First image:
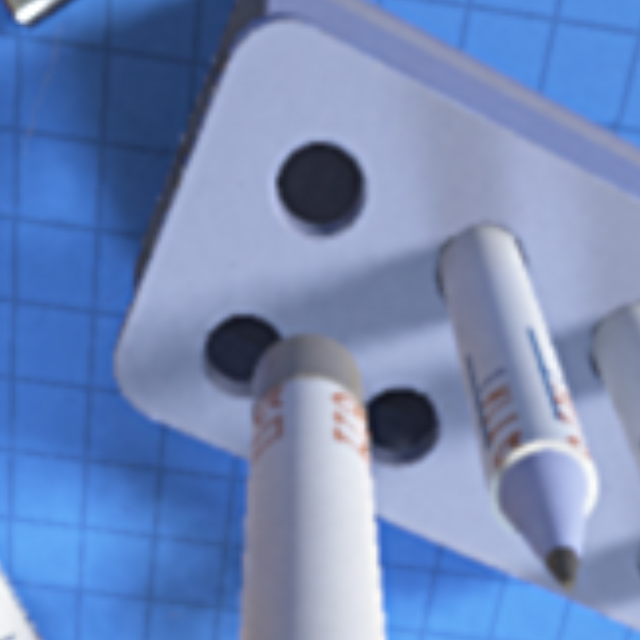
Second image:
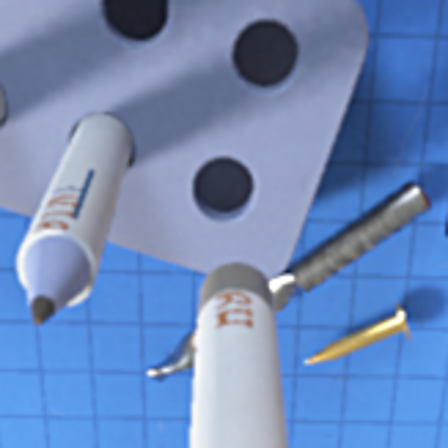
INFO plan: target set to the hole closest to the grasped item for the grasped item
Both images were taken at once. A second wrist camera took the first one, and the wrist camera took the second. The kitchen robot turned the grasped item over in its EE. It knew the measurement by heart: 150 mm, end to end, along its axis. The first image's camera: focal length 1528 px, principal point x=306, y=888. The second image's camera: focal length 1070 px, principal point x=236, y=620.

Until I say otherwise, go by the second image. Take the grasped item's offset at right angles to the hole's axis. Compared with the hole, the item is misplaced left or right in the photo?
Right
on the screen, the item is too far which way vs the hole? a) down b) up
b
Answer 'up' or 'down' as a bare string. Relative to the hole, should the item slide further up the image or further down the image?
down
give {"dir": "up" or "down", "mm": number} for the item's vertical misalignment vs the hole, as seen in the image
{"dir": "up", "mm": 2}
